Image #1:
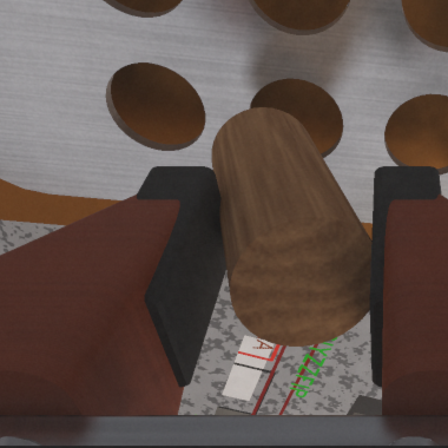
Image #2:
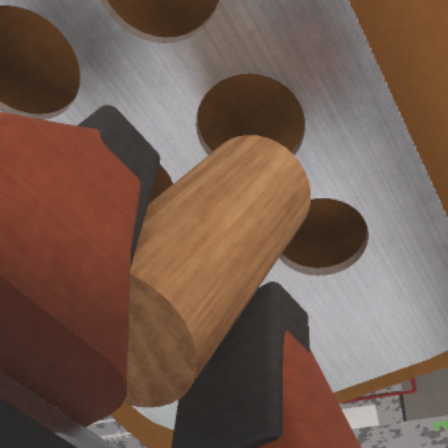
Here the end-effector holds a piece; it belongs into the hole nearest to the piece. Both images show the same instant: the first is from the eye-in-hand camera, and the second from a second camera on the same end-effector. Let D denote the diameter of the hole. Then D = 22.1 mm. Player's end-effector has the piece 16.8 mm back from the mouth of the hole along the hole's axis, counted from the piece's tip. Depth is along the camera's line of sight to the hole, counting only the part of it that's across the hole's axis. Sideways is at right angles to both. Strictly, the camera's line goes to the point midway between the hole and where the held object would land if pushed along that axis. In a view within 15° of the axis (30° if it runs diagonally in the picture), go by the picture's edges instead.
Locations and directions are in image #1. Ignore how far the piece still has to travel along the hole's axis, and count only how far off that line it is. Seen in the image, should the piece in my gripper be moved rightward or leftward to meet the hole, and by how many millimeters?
Rightward, 4.7 mm
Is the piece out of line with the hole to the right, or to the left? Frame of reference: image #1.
left
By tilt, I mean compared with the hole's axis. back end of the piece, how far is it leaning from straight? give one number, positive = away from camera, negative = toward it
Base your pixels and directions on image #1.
-16°
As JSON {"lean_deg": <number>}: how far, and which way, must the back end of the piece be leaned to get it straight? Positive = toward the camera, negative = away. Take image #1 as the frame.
{"lean_deg": -16}
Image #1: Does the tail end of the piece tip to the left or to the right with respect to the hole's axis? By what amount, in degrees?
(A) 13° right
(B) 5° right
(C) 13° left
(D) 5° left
A
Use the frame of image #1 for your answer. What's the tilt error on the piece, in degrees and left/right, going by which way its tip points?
13° left
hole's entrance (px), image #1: (296, 123)
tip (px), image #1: (263, 157)
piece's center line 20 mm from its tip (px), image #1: (277, 196)
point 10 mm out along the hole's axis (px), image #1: (290, 145)
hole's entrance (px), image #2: (250, 127)
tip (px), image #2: (256, 190)
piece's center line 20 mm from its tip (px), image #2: (214, 236)
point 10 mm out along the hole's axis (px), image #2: (249, 151)
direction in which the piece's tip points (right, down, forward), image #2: [0.32, -0.50, 0.81]
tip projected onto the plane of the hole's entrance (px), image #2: (258, 147)
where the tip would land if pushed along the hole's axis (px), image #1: (276, 118)
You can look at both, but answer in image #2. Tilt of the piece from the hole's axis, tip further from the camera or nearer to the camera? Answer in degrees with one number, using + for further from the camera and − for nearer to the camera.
8
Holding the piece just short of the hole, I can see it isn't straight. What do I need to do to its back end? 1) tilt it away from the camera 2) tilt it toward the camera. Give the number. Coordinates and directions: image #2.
1
